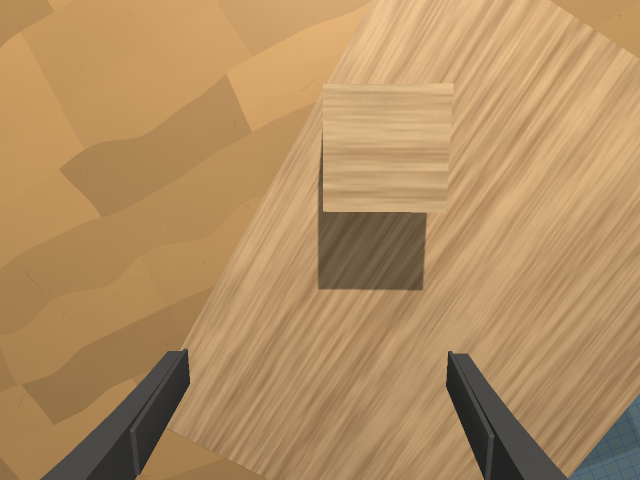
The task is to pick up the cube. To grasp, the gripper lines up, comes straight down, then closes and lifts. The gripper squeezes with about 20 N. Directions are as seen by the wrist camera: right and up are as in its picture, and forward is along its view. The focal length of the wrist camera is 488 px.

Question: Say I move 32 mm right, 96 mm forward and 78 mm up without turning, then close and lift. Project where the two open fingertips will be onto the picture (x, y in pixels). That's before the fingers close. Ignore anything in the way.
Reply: (303, 162) and (460, 161)

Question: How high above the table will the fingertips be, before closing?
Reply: 38 mm

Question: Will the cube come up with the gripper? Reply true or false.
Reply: true

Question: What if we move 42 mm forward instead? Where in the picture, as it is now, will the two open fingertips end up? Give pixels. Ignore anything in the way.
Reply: (217, 338) and (418, 340)

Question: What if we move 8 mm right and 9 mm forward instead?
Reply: (220, 359) and (464, 361)

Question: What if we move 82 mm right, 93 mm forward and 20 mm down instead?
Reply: (403, 357) and (563, 359)

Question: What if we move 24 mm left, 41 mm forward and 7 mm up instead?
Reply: (156, 321) and (356, 322)
